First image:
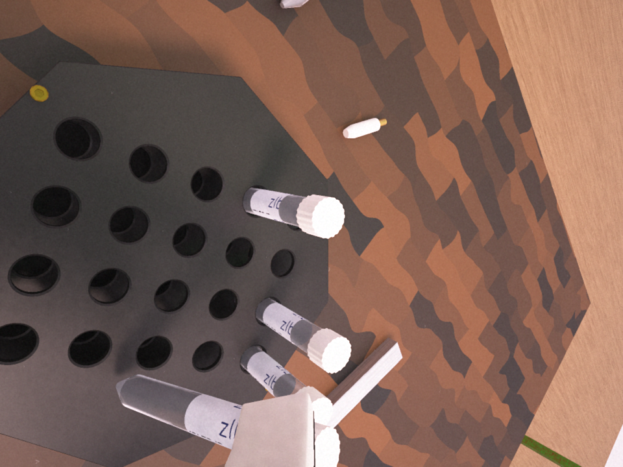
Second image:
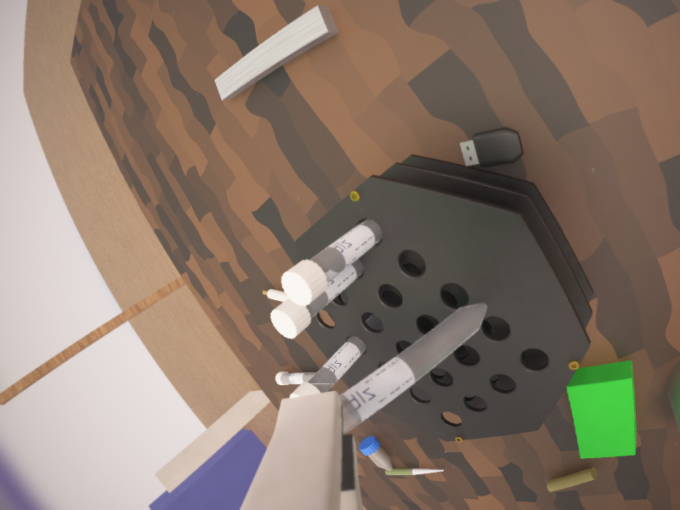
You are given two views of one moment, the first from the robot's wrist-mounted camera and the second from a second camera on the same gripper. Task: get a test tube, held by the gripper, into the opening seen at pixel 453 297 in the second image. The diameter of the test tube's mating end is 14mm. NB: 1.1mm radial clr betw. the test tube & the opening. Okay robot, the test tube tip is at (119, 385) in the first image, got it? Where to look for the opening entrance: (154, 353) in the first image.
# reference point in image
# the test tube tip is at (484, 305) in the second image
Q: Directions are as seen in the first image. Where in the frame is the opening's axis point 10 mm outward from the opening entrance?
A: (160, 361)
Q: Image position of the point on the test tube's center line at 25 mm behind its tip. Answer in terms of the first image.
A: (151, 396)
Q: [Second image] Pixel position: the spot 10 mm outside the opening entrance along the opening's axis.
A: (447, 307)
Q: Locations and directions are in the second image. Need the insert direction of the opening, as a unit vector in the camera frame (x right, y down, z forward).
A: [0.57, -0.43, 0.70]
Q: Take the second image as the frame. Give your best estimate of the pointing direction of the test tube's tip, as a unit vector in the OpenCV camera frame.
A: [0.80, -0.42, 0.41]
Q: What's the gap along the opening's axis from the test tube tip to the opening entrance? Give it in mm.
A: 7 mm
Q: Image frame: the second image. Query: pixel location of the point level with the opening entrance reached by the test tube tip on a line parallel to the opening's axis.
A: (488, 298)
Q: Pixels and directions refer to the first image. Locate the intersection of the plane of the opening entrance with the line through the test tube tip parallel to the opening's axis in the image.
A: (116, 378)
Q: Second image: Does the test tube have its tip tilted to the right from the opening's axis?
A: yes
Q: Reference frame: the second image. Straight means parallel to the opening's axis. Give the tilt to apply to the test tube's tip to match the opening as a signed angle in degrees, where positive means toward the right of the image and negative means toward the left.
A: -17°
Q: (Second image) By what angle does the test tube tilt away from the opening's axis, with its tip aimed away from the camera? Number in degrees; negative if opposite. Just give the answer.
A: -13
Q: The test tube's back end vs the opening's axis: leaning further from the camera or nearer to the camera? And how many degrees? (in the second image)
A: further, 13 degrees
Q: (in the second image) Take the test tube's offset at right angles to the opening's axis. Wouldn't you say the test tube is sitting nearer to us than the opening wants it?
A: Yes
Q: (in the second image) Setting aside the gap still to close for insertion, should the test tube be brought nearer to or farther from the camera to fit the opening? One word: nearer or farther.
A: farther
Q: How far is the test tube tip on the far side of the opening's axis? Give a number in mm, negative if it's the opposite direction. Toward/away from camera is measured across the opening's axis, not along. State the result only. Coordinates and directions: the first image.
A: 1
